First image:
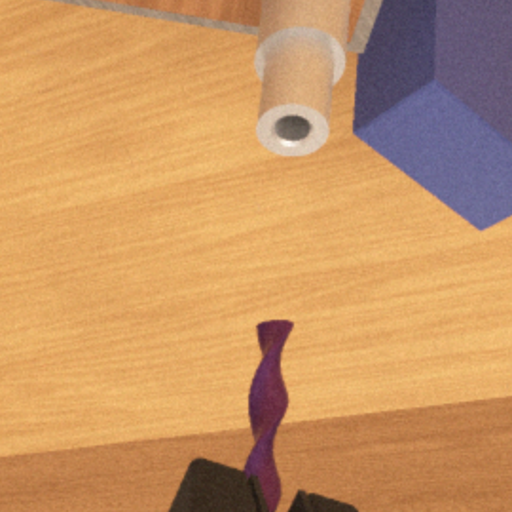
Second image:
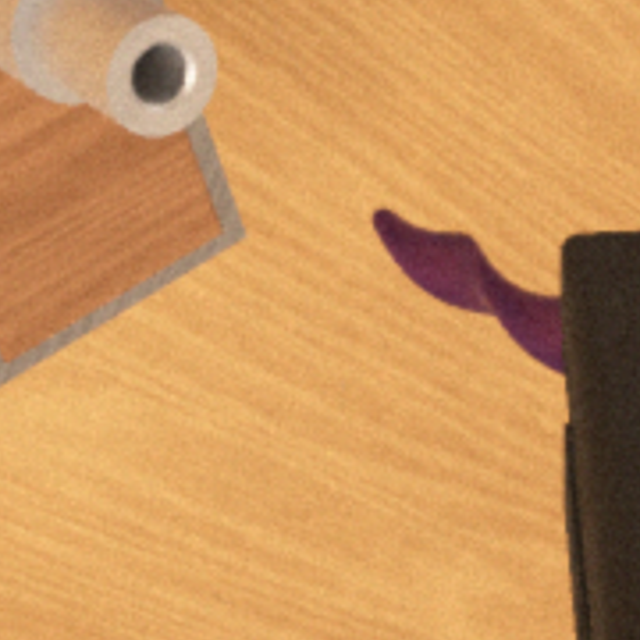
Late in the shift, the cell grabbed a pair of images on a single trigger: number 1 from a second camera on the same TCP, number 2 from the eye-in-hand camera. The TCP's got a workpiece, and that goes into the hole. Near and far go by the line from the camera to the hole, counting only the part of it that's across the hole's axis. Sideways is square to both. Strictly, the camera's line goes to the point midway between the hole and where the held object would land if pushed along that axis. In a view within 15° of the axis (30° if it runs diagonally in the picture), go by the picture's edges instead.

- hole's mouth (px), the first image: (292,130)
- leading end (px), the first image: (275,324)
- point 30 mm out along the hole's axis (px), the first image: (278,260)
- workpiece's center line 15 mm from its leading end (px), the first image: (268,404)
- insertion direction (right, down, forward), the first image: [0.18, -0.84, 0.51]
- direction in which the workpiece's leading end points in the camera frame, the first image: [0.17, -0.84, 0.52]
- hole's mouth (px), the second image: (162,76)
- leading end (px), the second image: (393,231)
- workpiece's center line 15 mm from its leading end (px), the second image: (496,292)
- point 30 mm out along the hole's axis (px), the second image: (321,170)
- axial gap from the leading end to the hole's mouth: 44.5 mm
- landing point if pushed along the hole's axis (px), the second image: (146,82)
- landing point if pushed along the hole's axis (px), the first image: (296,123)
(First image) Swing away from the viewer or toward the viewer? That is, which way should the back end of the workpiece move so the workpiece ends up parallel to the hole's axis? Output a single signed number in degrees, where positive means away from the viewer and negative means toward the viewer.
0
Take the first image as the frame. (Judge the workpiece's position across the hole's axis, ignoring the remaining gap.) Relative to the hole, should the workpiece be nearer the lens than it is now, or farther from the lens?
Farther
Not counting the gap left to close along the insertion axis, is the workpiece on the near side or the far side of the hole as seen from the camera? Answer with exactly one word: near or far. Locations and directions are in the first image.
near
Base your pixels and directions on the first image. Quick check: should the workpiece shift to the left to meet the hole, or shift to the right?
It should shift to the left.
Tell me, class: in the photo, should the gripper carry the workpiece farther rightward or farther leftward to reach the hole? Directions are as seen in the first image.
It should carry it farther leftward.
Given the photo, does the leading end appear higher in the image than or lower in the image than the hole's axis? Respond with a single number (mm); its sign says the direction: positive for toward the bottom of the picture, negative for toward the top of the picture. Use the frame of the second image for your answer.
+1.3
